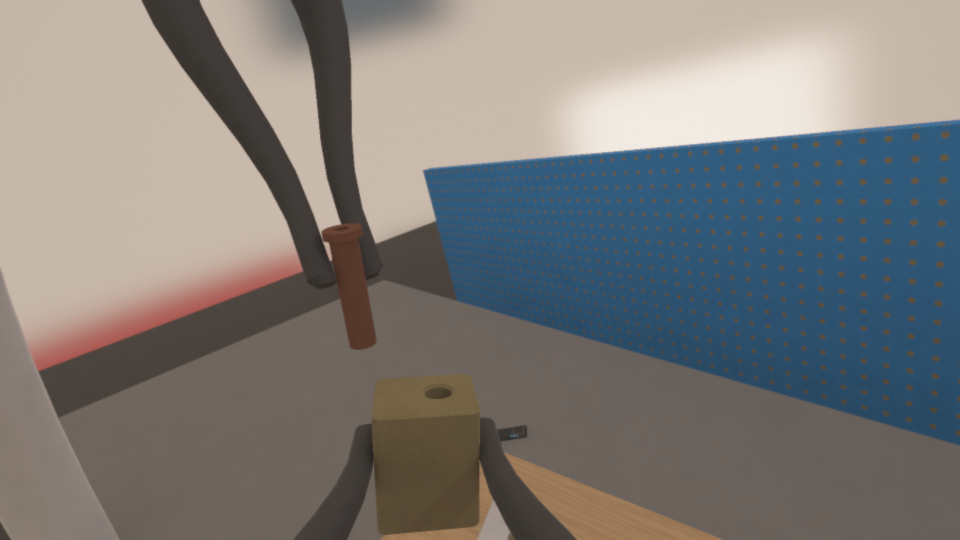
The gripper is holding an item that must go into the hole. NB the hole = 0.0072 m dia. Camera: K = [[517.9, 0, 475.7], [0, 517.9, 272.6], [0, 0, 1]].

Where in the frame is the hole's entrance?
(438, 391)
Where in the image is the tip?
(363, 343)
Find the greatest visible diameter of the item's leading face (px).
28 px
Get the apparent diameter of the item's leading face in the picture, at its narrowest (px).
12 px
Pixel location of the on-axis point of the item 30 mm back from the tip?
(341, 231)
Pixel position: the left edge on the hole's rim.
(424, 391)
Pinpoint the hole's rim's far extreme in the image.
(437, 384)
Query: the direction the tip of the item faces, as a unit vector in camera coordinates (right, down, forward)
[0.09, 0.93, 0.35]
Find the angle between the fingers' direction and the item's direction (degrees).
35.0°
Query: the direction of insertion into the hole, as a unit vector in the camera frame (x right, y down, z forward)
[0.00, 0.97, 0.25]
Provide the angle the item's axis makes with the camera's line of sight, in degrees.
63.8°
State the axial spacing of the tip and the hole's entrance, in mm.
14.4 mm
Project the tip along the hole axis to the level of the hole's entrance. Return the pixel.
(366, 394)
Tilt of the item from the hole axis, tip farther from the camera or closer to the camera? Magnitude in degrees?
Farther, 5.1°
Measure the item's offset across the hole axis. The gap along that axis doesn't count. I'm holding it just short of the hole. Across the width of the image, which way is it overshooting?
To the left.
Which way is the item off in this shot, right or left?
It's off to the left.
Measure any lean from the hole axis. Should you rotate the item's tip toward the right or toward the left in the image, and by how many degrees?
Toward the left, 6.3°
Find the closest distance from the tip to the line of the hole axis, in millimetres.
19.0 mm
